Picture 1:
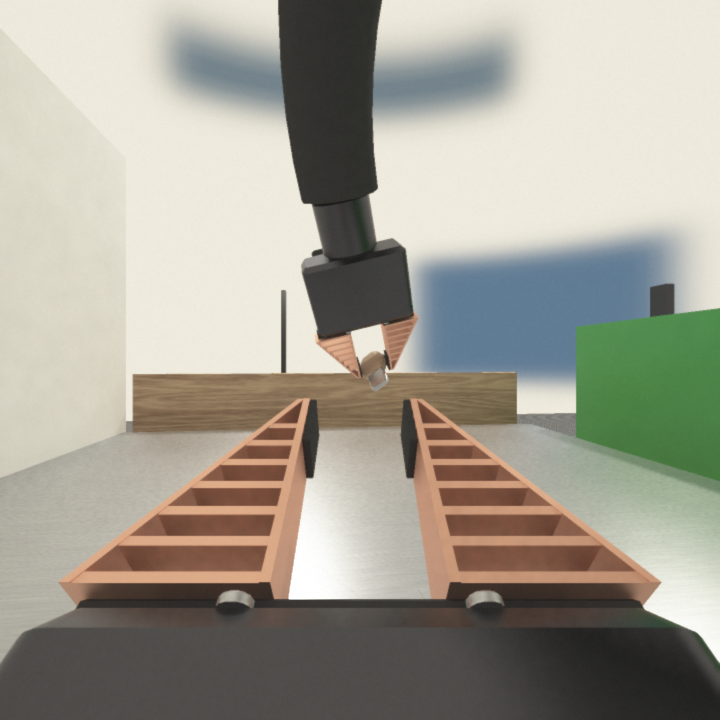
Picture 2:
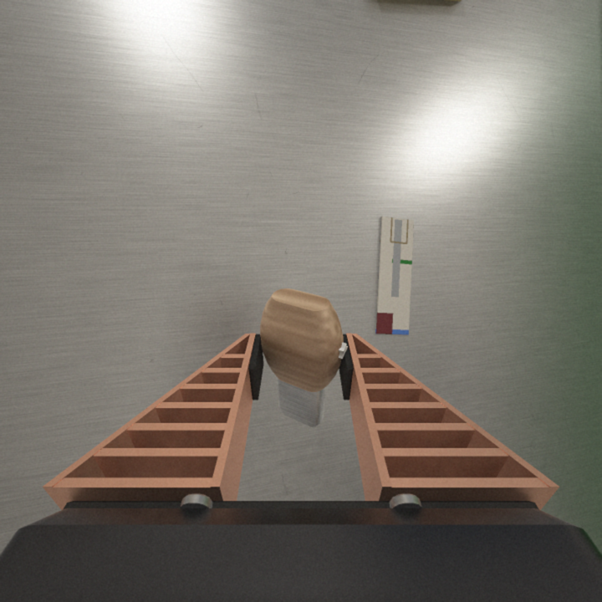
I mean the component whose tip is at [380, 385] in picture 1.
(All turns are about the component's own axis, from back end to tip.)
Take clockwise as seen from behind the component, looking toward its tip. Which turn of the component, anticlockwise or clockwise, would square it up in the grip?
Anticlockwise

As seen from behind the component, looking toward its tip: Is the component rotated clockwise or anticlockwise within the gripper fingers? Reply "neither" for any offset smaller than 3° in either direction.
Clockwise

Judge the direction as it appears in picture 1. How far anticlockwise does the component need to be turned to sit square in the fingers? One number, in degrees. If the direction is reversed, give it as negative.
-27
